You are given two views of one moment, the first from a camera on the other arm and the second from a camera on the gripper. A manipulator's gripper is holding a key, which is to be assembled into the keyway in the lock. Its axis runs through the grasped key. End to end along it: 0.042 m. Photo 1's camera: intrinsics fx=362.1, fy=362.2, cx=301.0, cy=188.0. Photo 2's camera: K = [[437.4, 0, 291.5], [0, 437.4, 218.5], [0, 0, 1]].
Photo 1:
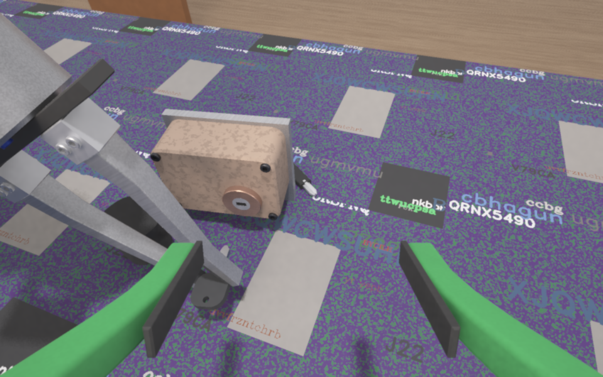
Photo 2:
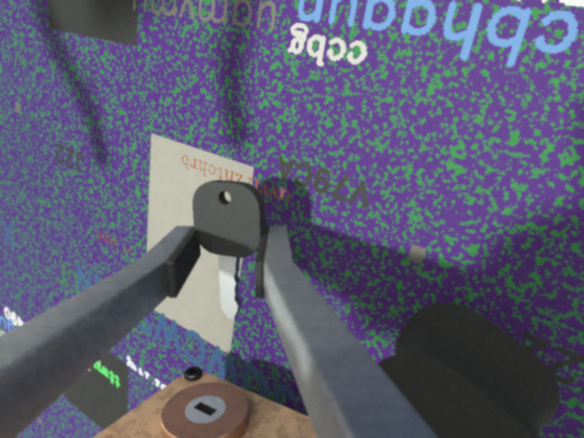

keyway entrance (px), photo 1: (241, 204)
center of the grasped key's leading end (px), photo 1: (226, 246)
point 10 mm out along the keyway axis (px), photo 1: (237, 215)
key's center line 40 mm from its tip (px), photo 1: (205, 304)
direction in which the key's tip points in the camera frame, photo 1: [0.17, -0.74, 0.65]
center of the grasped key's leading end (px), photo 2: (232, 316)
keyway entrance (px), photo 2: (205, 408)
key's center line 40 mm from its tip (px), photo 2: (227, 190)
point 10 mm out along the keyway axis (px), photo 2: (203, 381)
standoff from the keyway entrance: 28 mm
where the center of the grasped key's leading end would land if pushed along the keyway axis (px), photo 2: (235, 393)
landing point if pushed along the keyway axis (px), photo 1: (239, 213)
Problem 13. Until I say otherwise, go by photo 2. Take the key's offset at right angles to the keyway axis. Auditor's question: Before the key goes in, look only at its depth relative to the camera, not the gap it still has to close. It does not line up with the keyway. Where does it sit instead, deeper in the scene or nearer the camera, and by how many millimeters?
Deeper in the scene, 5 mm
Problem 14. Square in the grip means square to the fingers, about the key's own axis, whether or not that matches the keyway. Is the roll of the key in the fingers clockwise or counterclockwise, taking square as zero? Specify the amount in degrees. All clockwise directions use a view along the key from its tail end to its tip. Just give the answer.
clockwise, 22°
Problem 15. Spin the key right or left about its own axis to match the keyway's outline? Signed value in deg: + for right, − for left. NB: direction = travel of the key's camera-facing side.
-11
